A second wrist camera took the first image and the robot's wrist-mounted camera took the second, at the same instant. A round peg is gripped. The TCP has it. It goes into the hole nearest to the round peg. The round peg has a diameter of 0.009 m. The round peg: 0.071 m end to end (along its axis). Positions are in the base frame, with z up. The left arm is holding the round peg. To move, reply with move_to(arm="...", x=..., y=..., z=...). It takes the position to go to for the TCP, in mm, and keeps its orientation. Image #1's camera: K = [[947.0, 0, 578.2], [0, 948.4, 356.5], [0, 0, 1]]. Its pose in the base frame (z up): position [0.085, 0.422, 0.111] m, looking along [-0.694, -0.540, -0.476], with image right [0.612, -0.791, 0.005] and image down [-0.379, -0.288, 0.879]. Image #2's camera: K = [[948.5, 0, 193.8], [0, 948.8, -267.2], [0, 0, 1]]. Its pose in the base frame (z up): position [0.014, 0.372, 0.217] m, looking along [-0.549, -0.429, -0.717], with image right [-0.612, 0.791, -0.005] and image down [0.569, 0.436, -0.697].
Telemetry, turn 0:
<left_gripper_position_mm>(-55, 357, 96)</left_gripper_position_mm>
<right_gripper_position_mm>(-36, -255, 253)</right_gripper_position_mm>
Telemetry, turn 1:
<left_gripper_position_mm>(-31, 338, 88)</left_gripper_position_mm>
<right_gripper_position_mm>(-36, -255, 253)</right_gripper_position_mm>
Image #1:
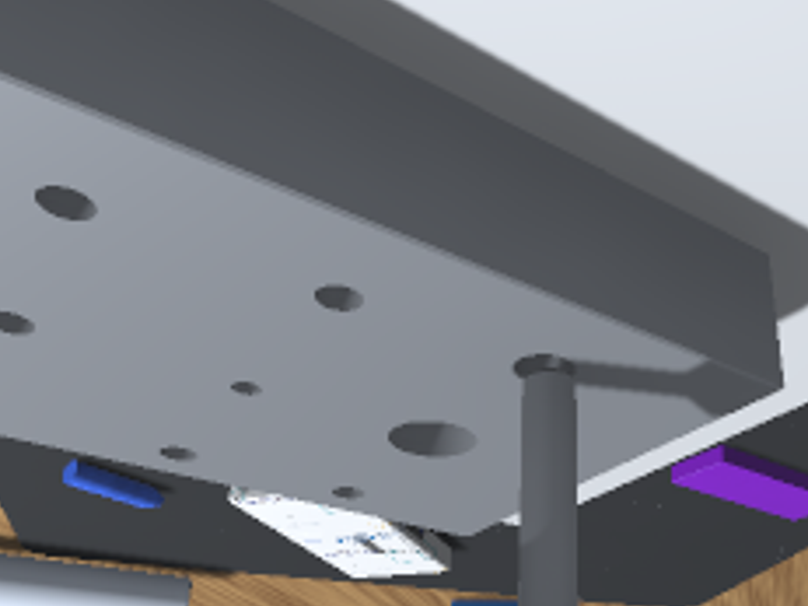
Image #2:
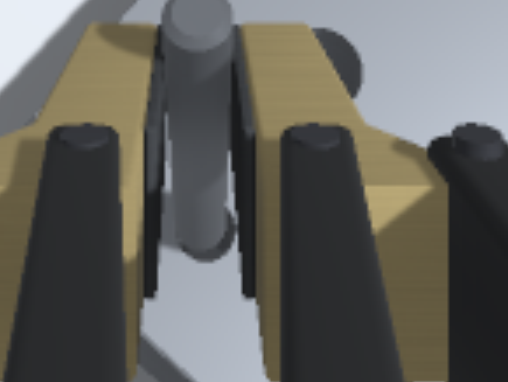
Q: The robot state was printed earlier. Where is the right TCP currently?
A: (-36, -255, 253)
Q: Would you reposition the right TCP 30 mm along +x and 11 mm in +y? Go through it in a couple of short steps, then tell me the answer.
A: Now at (-36, -255, 253)
Move by (30, 11, 0)
x: -36 + 30 = -6
y: -255 + 11 = -244
z: 253 + 0 = 253
So: move_to(arm="right", x=-6, y=-244, z=253)
